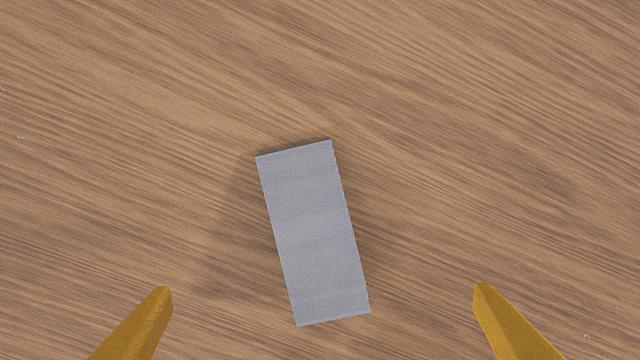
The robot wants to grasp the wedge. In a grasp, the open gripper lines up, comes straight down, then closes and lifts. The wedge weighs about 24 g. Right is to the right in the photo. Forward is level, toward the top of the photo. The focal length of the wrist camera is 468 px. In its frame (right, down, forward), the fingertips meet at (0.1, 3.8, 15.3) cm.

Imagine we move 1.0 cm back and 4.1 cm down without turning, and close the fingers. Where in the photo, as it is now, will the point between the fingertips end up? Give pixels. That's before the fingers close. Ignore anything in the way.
(320, 258)

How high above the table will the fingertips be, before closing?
0.9 cm

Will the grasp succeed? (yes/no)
yes

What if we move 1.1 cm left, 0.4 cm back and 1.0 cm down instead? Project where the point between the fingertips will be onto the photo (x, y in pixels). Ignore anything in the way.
(289, 288)
